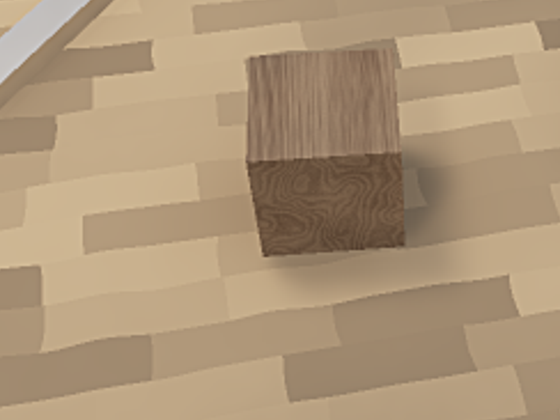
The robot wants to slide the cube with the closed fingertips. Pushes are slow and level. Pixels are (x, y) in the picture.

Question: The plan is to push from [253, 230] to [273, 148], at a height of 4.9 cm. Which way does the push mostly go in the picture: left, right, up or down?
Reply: up

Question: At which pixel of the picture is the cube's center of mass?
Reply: [328, 152]

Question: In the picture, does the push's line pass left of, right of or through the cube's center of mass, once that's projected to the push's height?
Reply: Left of it

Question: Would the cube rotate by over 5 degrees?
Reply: Yes
